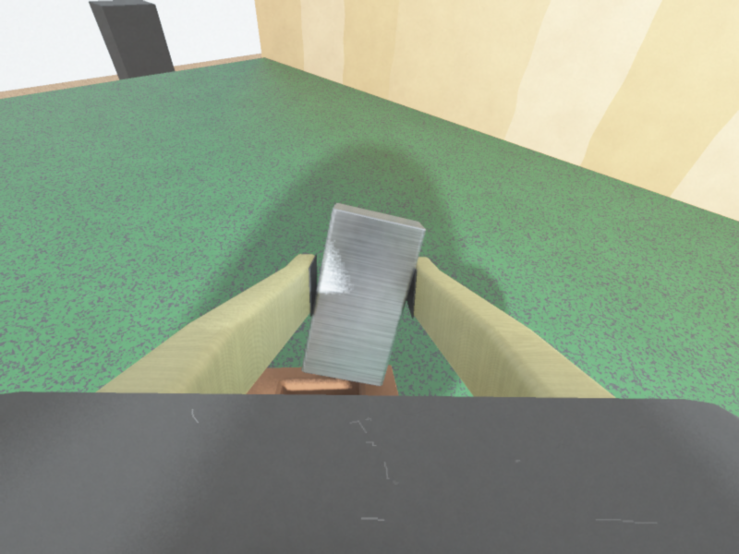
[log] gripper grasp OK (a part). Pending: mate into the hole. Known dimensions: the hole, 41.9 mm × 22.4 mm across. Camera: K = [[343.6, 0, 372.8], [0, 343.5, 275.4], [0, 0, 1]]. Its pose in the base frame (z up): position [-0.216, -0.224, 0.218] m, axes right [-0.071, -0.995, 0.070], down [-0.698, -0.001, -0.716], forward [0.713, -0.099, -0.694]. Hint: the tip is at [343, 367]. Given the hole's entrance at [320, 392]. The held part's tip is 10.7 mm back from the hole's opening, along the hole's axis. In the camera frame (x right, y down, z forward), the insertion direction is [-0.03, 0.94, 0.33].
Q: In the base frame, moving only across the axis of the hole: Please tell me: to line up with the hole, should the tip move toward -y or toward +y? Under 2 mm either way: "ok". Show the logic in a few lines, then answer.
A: Move to the right ≈ -11.5 mm, along [0.02, -1.00, -0.01]
Move further from the camera ≈ -5.5 mm, along [0.91, 0.02, -0.42]
y: -11.5 × -1.0 + -5.5 × 0.02 = 11.4 mm
Answer: +y
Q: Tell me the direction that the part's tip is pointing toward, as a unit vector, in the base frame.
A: [-0.42, 0.19, -0.89]
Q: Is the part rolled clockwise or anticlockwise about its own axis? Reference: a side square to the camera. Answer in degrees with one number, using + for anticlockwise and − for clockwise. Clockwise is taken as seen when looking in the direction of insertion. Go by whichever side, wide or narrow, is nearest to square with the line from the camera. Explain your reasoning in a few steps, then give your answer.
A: Across its tip, its midline runs from [304, 360] to [380, 374]
Square to the camera, that would run from [305, 358] to [380, 376]
So it's rolled about 4° anticlockwise
Answer: +4
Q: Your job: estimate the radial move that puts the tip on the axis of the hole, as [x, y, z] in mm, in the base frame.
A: [-5.2, 11.4, 2.4]
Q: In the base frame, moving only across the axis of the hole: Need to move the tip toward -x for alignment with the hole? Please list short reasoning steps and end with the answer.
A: Move to the right ≈ -11.5 mm, along [0.02, -1.00, -0.01]
Move further from the camera ≈ -5.5 mm, along [0.91, 0.02, -0.42]
x: -11.5 × 0.02 + -5.5 × 0.91 = -5.2 mm
Answer: Yes
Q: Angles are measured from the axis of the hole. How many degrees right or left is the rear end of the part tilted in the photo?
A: 11° right.
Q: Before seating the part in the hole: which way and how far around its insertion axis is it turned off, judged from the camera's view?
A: clockwise 4°
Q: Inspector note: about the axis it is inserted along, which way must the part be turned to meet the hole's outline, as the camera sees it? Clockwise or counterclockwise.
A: counterclockwise
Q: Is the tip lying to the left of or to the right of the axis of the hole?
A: Right
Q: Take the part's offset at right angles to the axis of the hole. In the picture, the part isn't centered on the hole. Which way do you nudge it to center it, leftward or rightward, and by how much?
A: Leftward, 11.5 mm
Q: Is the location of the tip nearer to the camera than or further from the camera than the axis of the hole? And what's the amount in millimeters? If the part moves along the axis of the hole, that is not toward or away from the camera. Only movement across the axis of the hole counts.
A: Further, 5.5 mm
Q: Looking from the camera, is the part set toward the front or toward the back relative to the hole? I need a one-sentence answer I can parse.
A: It is set toward the back.
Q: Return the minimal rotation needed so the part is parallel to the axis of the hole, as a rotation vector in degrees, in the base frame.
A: [-10, 0, 5]
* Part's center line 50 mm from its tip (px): [364, 278]
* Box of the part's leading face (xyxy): [301, 349, 381, 386]
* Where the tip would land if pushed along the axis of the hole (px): [343, 384]
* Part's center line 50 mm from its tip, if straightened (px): [343, 276]
